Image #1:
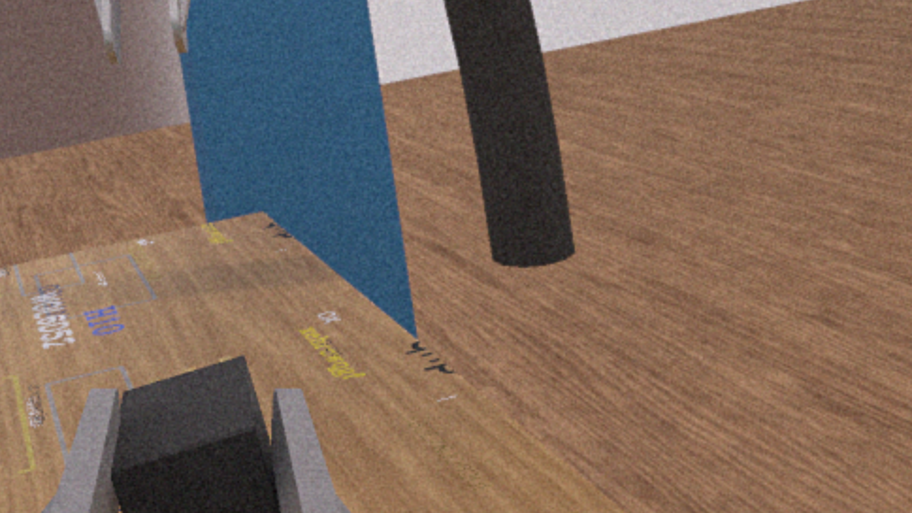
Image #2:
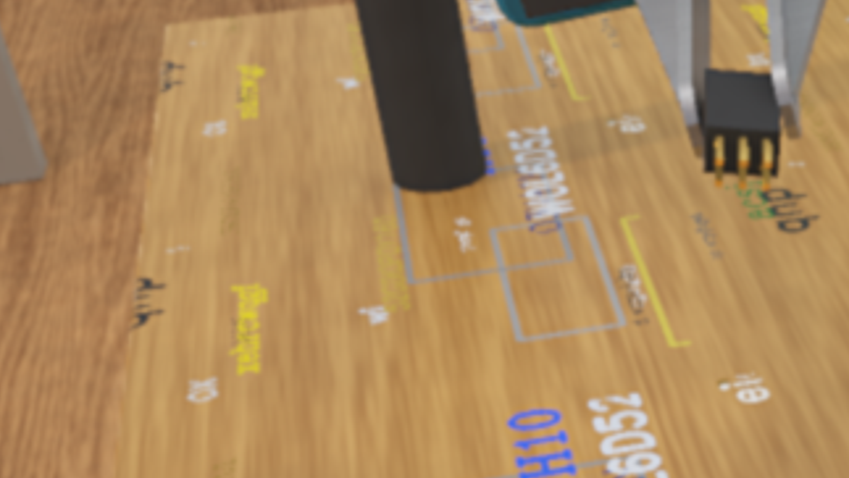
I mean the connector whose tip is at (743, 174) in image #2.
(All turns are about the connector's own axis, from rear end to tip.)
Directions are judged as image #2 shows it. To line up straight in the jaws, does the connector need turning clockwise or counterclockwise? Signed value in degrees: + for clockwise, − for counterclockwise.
-17
